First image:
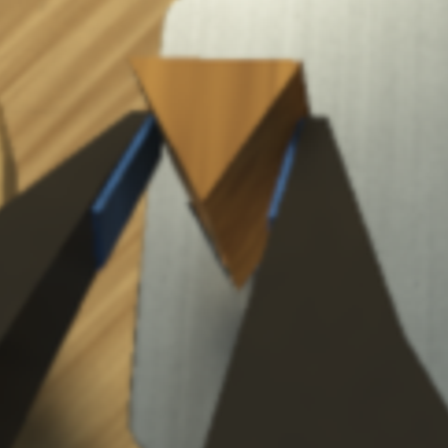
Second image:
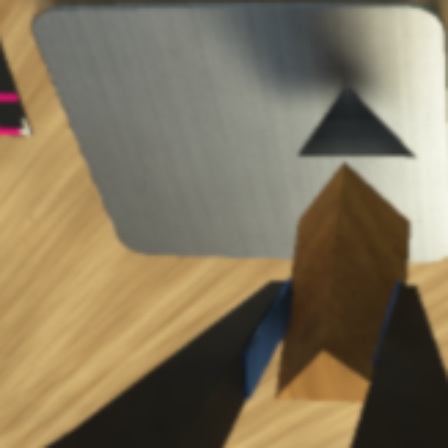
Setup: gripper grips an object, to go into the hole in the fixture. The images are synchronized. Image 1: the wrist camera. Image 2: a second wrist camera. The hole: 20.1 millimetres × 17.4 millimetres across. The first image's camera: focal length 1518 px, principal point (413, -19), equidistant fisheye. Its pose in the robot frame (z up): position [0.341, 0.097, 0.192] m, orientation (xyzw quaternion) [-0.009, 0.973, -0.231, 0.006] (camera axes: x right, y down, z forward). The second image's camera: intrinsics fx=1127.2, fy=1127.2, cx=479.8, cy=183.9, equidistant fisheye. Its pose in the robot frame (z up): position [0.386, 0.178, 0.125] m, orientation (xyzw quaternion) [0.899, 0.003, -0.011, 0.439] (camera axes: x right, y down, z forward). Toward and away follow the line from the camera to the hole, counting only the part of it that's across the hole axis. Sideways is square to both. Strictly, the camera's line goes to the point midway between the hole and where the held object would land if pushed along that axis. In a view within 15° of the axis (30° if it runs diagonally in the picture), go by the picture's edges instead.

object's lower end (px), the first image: (244, 209)
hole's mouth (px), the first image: (261, 247)
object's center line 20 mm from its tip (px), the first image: (223, 146)
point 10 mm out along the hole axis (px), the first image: (253, 223)
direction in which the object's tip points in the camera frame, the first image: [0.01, 0.47, 0.88]
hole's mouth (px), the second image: (353, 133)
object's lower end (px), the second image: (351, 202)
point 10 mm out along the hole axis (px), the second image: (347, 183)
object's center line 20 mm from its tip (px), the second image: (339, 316)
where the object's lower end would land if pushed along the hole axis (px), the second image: (358, 136)
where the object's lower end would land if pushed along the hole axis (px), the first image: (255, 241)
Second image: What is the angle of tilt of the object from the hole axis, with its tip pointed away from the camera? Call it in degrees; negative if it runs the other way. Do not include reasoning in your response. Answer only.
-1.6
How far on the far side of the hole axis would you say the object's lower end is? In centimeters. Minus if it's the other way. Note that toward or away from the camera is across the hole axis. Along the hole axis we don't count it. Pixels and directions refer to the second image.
0.06
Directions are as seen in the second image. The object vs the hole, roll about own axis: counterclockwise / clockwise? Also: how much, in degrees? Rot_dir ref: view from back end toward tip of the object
0.0°
